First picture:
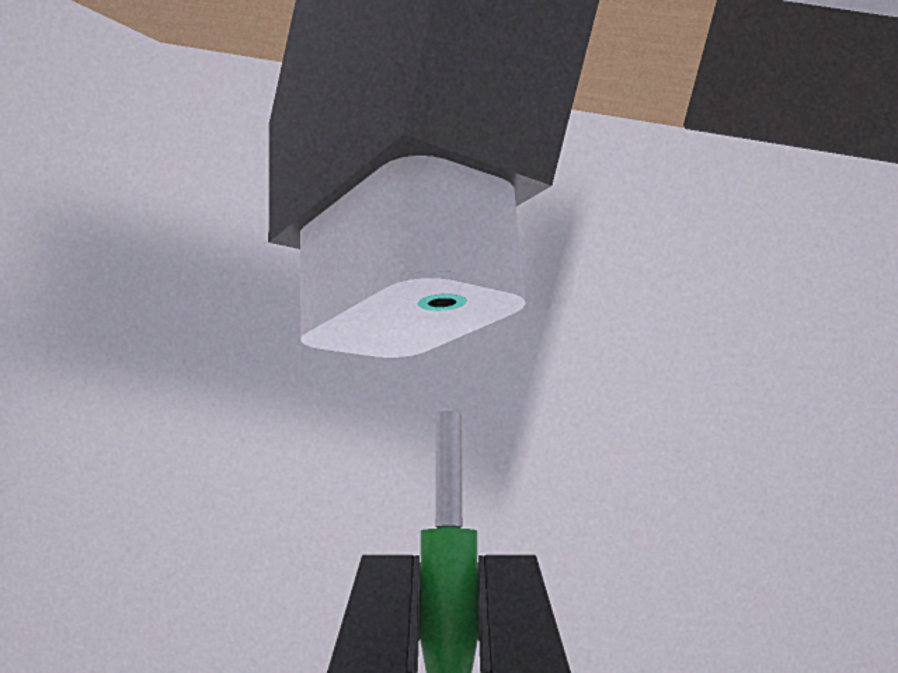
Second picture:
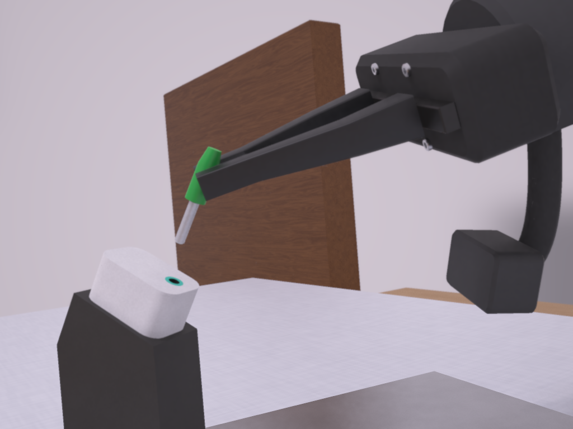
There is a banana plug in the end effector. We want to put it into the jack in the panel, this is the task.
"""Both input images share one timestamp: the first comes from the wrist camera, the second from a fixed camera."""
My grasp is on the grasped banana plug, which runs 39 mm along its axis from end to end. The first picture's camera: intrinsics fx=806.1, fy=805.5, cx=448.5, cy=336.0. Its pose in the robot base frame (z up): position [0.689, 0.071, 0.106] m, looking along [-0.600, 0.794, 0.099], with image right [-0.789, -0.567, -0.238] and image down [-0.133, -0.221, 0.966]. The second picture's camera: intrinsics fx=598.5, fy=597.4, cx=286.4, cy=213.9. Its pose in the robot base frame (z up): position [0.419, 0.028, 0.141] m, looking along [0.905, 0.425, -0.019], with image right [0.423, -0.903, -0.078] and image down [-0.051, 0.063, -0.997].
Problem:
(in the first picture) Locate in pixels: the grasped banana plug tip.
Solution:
(448, 409)

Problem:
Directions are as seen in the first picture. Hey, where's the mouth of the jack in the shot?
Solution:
(442, 302)

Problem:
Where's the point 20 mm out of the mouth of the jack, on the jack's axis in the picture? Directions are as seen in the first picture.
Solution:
(450, 430)

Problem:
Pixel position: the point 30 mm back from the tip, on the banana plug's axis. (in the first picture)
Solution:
(448, 618)

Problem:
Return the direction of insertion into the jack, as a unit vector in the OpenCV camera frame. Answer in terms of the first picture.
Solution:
[-0.06, -0.95, 0.29]

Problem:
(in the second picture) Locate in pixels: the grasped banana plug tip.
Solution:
(178, 242)

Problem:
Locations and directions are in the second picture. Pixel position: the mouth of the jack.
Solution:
(174, 281)

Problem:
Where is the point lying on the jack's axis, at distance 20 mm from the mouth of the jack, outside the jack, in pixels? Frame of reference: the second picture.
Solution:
(190, 236)

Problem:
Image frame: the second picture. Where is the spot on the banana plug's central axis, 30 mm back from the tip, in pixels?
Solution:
(206, 172)

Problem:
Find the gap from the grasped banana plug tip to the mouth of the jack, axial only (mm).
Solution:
16 mm

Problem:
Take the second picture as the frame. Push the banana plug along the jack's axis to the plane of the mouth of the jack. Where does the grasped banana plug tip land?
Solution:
(165, 278)

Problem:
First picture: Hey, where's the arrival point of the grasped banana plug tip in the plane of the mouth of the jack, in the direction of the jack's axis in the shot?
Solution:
(442, 309)

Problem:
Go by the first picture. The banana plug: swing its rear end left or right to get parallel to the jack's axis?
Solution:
Right

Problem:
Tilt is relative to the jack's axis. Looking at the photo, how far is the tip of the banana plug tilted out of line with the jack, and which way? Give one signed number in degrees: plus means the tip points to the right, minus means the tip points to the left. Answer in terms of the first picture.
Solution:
3.6°

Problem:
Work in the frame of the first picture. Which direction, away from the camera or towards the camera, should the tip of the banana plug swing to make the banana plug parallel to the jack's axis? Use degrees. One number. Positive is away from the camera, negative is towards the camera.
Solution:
-1.5

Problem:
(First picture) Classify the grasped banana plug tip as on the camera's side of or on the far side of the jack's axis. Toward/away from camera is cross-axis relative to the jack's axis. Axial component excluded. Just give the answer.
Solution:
Far side

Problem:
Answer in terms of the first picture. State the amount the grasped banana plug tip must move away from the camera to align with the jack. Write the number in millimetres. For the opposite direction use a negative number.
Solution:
-3

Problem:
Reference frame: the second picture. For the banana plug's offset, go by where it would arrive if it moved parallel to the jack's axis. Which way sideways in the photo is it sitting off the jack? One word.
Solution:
left
